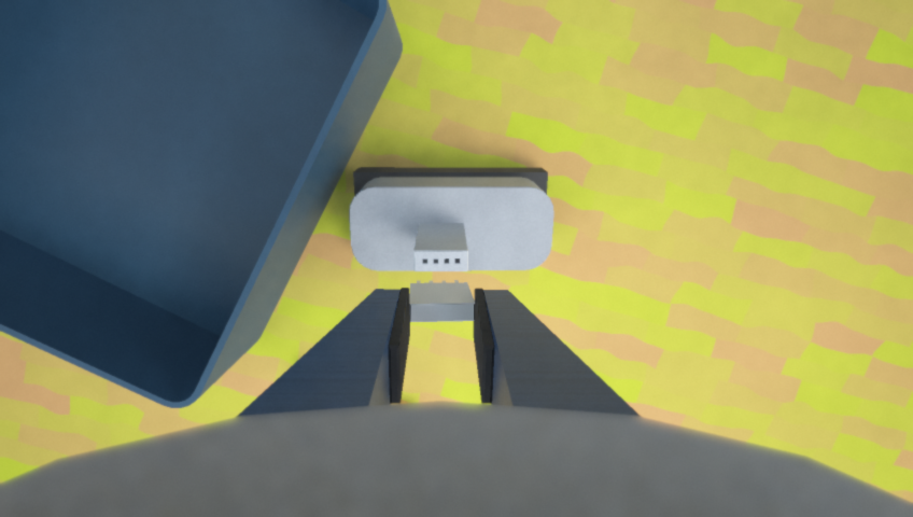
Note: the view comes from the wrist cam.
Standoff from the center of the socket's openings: 0.0231 m
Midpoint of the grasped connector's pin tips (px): (437, 282)
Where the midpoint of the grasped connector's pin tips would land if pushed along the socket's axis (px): (438, 256)
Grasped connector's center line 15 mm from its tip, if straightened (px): (436, 304)

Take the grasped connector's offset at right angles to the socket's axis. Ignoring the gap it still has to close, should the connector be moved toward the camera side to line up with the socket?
No

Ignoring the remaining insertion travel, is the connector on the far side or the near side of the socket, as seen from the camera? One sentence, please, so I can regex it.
It is on the near side.
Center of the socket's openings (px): (441, 261)
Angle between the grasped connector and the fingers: 6°
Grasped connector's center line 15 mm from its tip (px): (440, 299)

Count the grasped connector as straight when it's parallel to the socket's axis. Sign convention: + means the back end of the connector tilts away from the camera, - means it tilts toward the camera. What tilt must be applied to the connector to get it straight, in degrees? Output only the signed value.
+4

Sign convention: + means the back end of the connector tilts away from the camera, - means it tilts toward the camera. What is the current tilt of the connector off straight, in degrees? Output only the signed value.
-4
